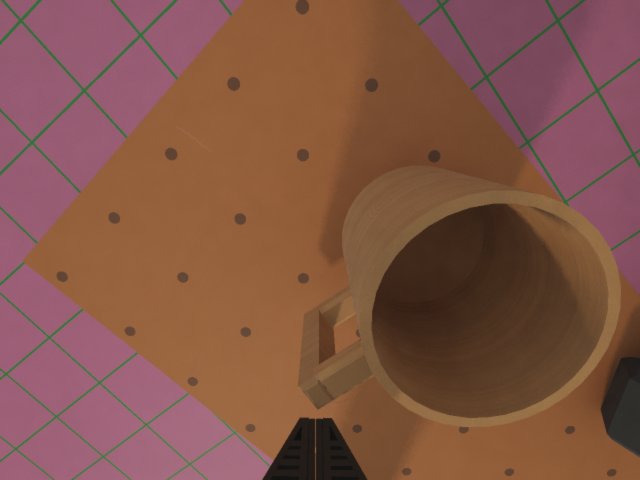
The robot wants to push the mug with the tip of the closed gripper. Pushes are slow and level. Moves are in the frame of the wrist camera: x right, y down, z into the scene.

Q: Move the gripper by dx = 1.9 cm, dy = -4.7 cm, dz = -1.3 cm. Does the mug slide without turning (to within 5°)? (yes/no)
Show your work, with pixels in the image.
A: The push goes from (315, 432) to (375, 306).
In the image, it goes mostly up.
The center of mass is at (423, 271). Projected to the push's height, it's at (456, 313).
The push's line passes left of the center of mass.
Pushing up, left of the center of mass, turns it clockwise.
Answer: no

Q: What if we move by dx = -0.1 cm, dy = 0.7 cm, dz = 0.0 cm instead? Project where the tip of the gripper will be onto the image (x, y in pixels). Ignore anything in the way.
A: (313, 453)

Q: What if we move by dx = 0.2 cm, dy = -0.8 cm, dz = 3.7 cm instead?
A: (321, 372)

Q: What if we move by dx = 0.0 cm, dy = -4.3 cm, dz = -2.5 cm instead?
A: (314, 327)

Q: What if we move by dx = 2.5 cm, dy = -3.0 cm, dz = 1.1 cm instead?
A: (380, 339)

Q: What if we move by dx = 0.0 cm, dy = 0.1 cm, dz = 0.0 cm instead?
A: (315, 434)

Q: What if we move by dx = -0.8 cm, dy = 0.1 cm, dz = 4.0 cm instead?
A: (299, 391)

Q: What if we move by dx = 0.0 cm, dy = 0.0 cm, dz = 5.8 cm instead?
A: (317, 374)
